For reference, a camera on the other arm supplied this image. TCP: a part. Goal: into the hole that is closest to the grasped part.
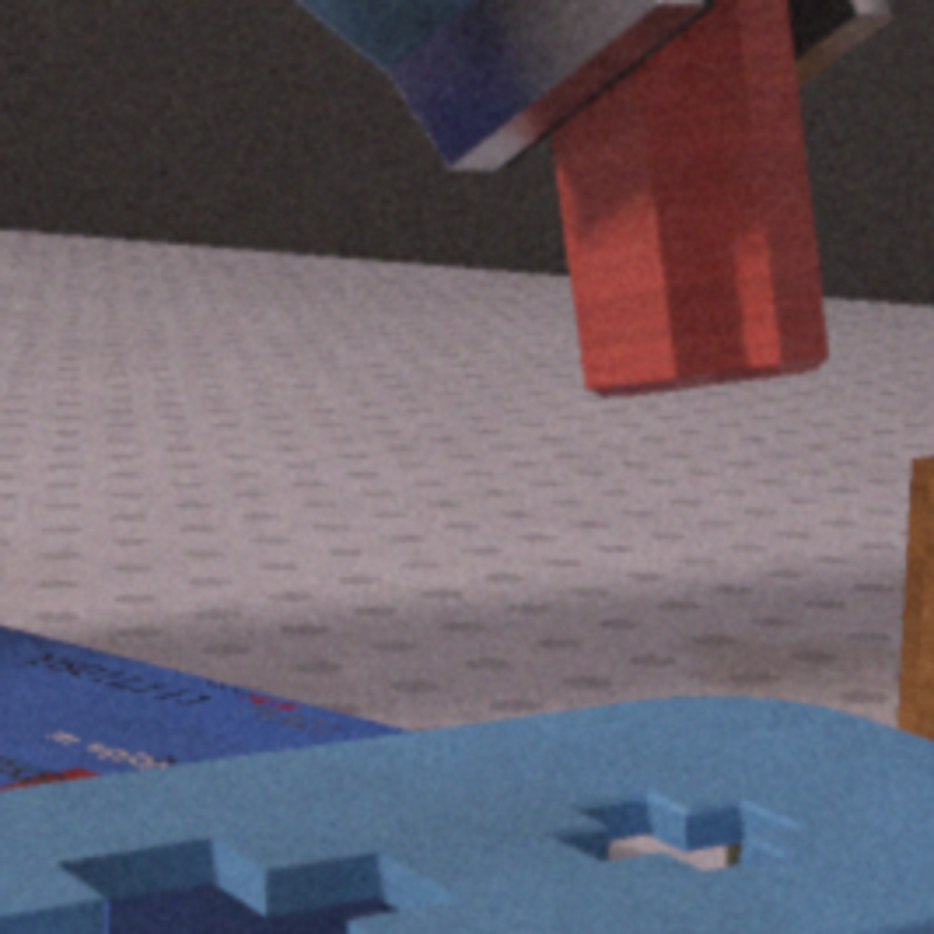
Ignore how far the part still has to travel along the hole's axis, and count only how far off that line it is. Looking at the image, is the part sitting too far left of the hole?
No
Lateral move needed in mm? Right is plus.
-1.3 mm
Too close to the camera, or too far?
Too close.
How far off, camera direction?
1.9 mm too close to the camera.
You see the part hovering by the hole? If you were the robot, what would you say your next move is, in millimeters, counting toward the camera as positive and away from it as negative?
-1.9 mm
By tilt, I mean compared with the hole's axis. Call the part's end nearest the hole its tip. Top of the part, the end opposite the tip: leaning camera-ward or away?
Away
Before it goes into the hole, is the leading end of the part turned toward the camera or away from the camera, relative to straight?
toward
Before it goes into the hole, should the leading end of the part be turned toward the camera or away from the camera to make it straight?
away
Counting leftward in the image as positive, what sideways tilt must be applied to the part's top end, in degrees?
-9°
